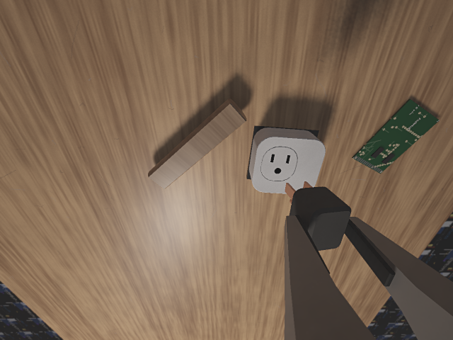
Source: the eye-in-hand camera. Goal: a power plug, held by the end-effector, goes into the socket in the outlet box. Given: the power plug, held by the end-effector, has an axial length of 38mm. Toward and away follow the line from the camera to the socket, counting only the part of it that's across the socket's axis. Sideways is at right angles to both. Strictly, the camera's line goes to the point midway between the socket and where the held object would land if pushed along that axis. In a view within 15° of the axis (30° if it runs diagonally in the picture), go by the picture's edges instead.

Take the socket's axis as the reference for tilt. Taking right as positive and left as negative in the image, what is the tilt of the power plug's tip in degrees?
-10°
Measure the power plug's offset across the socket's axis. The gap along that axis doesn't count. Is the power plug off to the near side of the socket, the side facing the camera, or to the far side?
far
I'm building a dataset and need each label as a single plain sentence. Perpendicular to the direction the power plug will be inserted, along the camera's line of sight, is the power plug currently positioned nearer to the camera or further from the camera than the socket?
It is positioned further from the camera.
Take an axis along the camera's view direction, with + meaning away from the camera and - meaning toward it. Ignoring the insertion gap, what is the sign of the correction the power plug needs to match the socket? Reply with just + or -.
-
